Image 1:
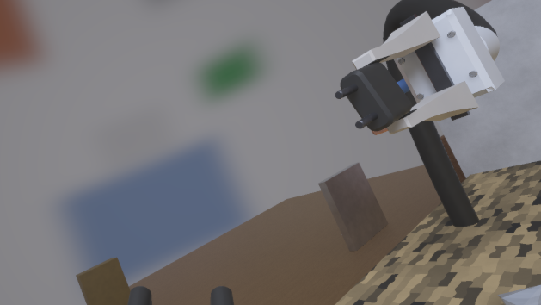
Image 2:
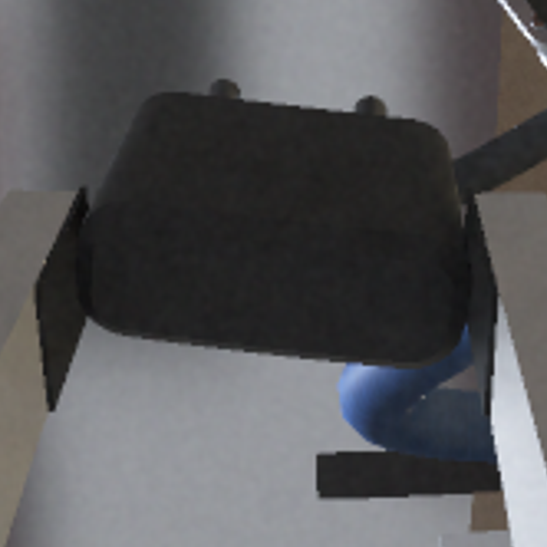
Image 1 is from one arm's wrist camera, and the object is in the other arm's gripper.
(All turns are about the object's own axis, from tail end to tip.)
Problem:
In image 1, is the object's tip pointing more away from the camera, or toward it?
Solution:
Toward
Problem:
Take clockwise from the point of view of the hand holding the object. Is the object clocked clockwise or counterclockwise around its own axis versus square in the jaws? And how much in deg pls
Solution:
Clockwise, 7°
